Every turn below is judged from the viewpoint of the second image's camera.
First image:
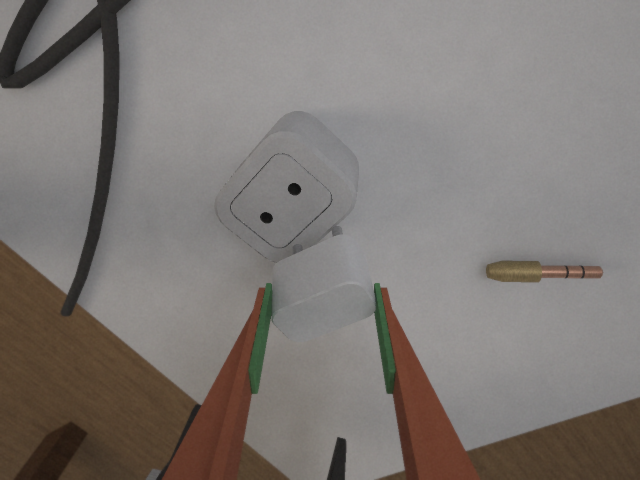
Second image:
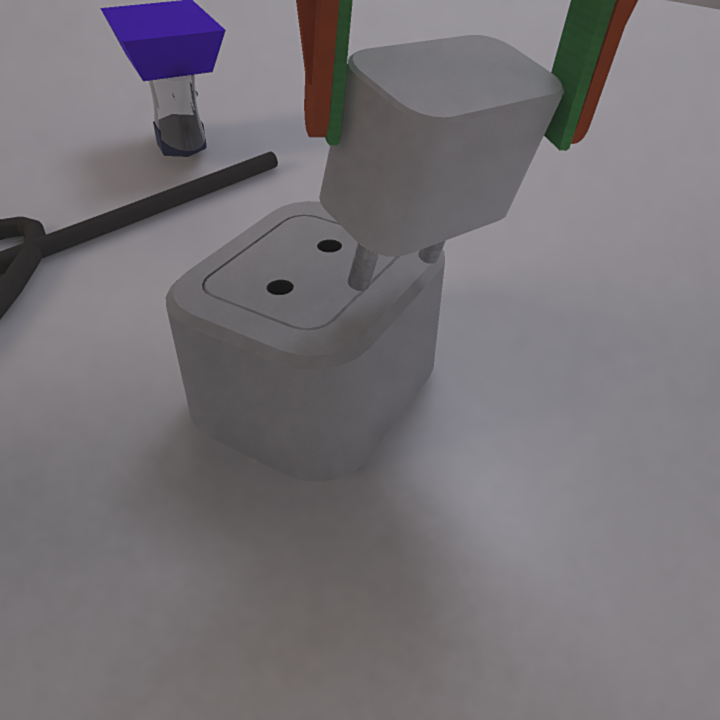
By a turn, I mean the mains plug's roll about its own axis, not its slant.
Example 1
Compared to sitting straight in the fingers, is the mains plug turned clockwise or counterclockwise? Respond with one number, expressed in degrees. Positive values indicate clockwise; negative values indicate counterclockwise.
-28
